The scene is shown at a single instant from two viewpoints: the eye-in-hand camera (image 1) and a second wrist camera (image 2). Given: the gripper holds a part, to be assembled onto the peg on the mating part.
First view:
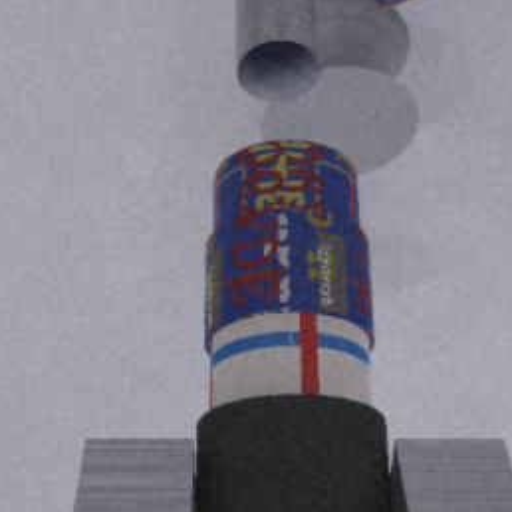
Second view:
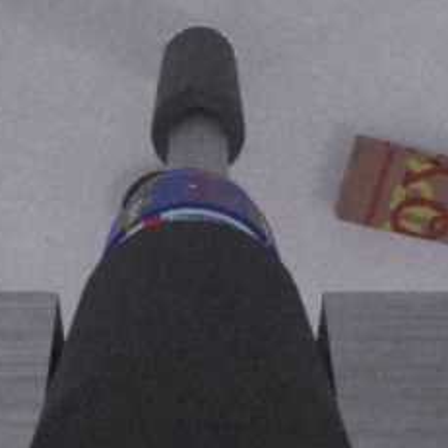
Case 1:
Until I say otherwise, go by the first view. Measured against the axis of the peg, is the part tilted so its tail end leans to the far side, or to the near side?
Far side
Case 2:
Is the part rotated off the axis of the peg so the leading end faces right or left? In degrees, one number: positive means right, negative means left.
1.2
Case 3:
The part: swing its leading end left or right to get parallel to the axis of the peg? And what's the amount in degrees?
1.2° left
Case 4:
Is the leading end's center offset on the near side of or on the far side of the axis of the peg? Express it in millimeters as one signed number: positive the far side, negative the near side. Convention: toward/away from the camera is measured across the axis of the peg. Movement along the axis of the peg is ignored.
6.6
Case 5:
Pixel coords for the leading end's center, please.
(285, 179)
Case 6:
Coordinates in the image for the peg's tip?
(278, 72)
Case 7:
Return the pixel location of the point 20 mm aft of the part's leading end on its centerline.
(288, 333)
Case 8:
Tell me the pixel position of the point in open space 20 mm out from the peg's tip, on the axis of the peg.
(284, 202)
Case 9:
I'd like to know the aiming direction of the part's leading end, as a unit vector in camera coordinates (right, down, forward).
[0.00, -0.91, 0.40]
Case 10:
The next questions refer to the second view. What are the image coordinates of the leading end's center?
(190, 238)
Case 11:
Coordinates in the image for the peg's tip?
(196, 250)
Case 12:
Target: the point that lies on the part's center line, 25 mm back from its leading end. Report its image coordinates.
(190, 308)
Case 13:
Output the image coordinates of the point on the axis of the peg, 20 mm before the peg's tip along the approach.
(195, 324)
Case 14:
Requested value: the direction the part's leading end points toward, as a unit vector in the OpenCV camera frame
[0.00, -0.27, 0.96]
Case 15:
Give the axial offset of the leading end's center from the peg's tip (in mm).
11.0
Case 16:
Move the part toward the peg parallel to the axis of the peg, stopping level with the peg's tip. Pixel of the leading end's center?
(191, 203)
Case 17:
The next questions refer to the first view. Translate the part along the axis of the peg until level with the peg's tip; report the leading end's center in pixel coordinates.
(281, 111)
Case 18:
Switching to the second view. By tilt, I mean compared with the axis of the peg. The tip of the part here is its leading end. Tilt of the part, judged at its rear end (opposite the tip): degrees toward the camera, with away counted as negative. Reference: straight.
8.5°
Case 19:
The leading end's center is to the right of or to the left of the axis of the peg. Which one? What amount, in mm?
0.8 mm left
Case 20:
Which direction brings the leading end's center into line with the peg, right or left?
Right
